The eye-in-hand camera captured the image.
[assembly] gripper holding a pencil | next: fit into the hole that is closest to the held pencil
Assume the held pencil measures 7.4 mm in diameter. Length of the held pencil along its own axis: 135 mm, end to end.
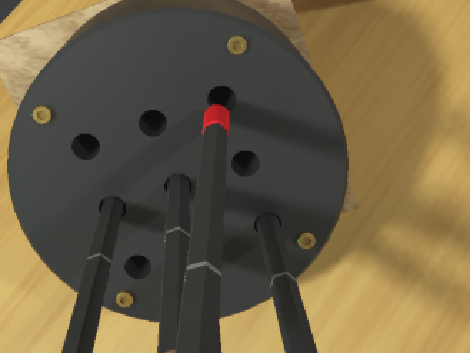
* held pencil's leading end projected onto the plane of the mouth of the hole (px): (216, 108)

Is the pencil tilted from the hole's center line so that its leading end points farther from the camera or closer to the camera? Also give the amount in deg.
closer, 4.0°
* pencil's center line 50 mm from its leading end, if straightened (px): (228, 188)
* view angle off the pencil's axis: 23.8°
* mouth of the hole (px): (221, 99)
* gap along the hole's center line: 6.2 mm
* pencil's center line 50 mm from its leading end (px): (209, 204)
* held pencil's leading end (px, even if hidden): (217, 114)
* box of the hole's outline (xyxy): [207, 85, 236, 113]
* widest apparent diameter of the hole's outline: 29 px
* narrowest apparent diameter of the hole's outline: 27 px
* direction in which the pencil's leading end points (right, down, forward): [0.08, -0.33, 0.94]

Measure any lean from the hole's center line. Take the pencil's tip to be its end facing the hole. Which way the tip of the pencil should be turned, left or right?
It should be turned to the left.

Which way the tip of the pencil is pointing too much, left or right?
It points too much to the right.

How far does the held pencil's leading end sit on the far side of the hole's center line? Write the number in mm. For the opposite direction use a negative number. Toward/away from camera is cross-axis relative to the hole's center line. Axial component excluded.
2.5

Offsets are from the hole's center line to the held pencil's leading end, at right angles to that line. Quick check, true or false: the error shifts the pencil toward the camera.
False
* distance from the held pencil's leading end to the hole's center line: 3.4 mm
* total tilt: 6.9°
